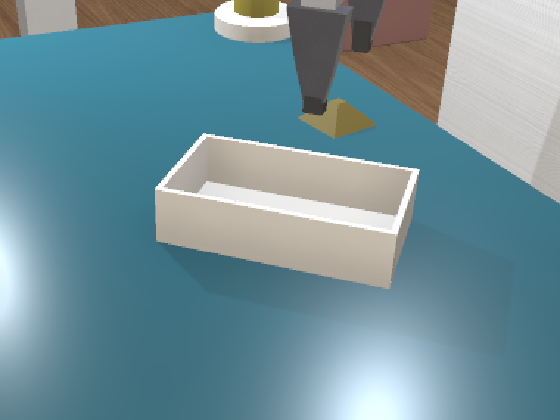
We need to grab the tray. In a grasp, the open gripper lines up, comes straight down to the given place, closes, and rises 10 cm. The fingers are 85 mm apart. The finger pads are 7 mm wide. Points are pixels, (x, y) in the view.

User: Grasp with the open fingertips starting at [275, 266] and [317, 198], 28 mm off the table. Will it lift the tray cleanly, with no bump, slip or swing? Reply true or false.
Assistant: true
